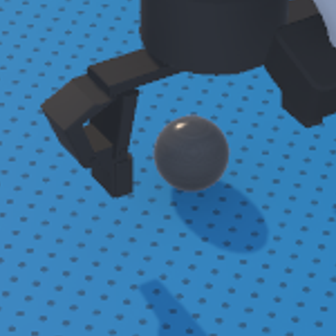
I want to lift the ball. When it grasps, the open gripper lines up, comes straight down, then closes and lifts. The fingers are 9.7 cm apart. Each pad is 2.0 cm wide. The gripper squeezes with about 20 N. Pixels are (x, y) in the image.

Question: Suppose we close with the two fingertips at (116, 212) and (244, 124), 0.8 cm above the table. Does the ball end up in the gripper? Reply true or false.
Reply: true
